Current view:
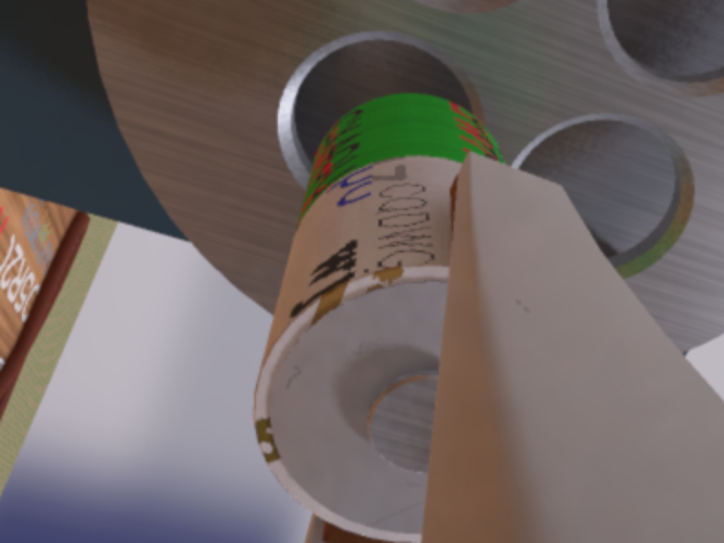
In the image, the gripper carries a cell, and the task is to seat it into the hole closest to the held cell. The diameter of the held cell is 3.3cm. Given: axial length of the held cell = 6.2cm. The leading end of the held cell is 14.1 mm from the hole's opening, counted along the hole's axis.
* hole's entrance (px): (382, 134)
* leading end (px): (409, 189)
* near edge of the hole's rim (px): (390, 43)
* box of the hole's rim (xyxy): [289, 43, 474, 214]
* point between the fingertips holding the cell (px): (433, 326)
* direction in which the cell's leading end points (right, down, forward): [-0.08, -0.42, 0.91]
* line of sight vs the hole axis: 23 degrees
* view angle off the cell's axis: 21 degrees
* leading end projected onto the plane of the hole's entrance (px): (411, 154)
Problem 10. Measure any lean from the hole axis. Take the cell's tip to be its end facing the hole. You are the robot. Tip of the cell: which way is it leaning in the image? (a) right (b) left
b
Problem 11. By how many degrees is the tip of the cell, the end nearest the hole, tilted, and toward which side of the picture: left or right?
3° to the left
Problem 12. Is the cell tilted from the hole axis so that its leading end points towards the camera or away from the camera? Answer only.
away
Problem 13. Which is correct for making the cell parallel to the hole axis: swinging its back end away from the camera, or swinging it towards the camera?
away
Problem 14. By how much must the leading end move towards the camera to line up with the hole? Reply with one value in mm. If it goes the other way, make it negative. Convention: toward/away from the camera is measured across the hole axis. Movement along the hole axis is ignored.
+3.3
